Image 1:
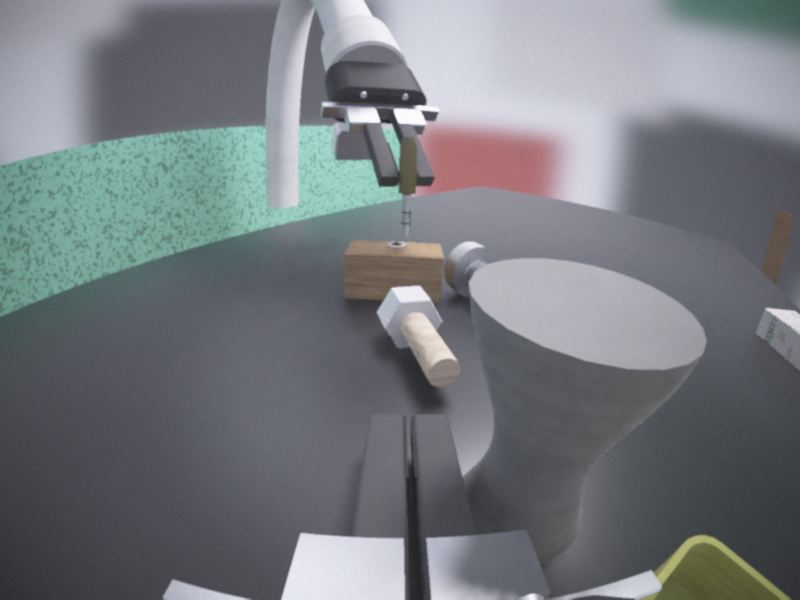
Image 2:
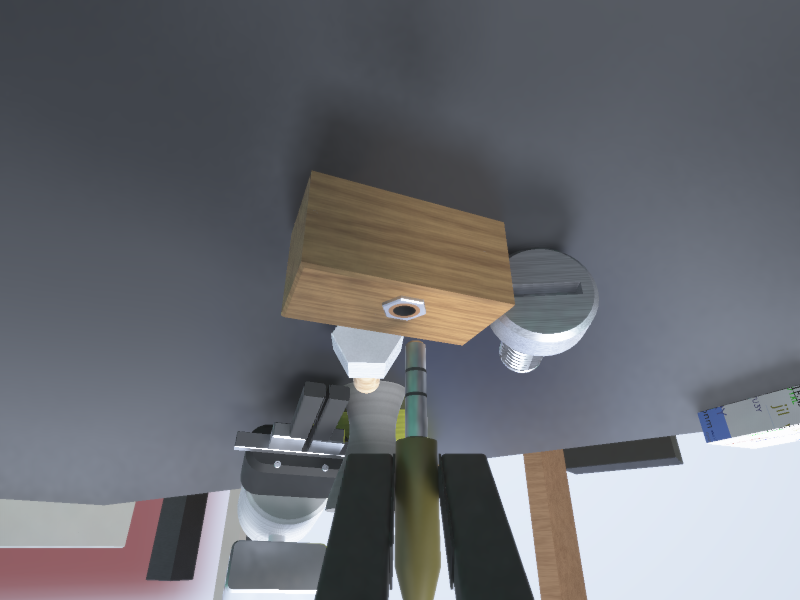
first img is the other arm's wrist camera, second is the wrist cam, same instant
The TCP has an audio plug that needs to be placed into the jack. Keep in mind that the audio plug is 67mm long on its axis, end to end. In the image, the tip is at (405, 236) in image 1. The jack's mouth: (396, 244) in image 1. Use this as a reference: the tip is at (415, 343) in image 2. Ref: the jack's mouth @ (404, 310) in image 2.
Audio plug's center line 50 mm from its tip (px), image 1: (408, 163)
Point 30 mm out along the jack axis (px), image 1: (398, 202)
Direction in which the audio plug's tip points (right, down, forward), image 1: [-0.03, 0.91, 0.42]
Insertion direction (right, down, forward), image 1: [-0.04, 0.91, 0.41]
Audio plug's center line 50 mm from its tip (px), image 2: (417, 520)
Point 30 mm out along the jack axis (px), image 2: (405, 408)
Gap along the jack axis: 7.5 mm
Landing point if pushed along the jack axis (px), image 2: (414, 321)
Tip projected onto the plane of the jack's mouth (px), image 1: (404, 246)
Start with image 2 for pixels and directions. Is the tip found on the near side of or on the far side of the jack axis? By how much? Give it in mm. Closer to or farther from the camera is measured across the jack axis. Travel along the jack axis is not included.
Far side, 7.5 mm
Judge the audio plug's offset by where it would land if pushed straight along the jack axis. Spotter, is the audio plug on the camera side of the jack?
No
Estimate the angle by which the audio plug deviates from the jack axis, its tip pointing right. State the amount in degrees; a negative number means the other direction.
1
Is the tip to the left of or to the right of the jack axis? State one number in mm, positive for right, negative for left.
3.2
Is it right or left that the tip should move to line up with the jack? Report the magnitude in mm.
Left, 3.2 mm
